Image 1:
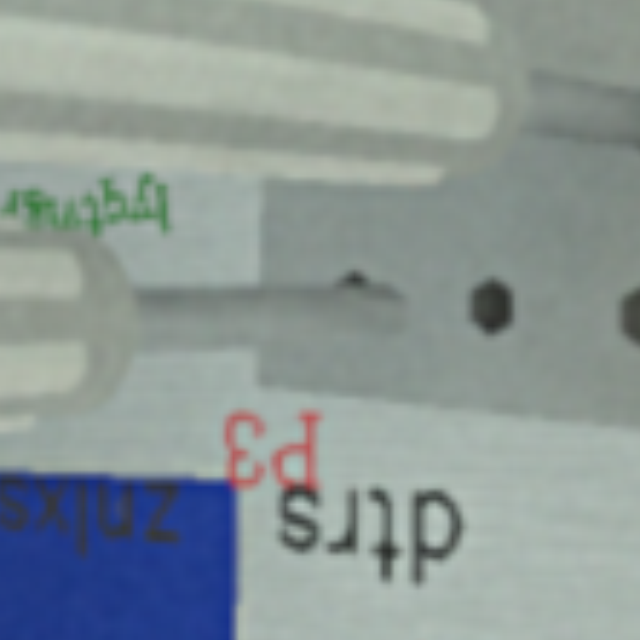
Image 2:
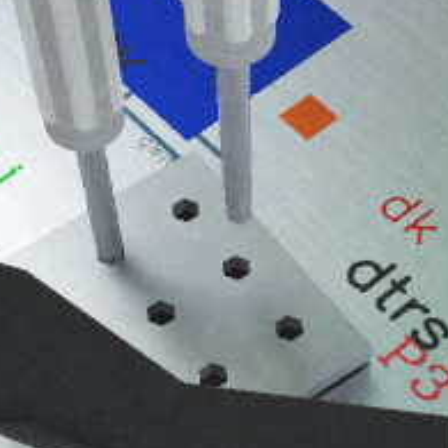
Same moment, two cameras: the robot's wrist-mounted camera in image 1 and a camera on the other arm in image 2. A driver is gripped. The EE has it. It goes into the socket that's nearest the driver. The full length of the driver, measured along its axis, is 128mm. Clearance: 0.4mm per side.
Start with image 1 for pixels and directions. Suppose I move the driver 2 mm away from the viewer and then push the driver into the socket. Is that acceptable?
No. That move goes the wrong way. Shift the driver 2 mm toward the viewer. Then guide it straight in.

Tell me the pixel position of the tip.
(388, 312)

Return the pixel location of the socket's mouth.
(492, 306)

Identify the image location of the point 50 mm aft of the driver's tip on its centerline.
(94, 321)

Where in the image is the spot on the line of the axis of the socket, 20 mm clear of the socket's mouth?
(408, 309)

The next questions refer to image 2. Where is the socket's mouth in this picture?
(236, 267)

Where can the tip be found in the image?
(239, 214)

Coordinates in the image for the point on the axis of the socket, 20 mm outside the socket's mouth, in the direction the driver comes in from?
(233, 215)

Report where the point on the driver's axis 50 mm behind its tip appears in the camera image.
(231, 47)

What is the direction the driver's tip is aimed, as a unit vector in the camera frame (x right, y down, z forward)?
[-0.02, 0.41, 0.91]

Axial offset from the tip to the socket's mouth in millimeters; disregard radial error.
22 mm

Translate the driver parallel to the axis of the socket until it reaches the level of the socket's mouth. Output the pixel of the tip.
(241, 271)

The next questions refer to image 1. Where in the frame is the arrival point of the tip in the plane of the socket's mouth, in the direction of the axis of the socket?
(480, 309)
